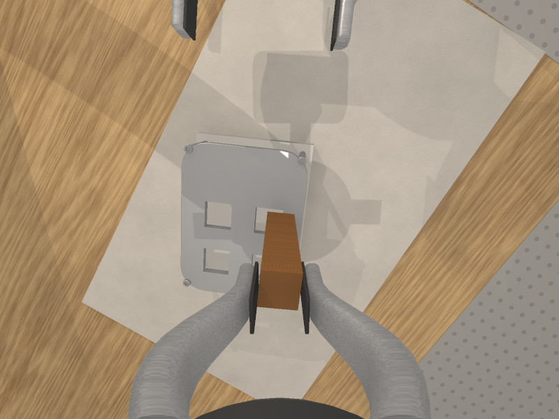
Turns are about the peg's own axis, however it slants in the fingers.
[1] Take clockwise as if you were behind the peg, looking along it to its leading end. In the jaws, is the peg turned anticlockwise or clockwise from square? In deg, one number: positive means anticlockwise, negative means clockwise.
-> -6.0
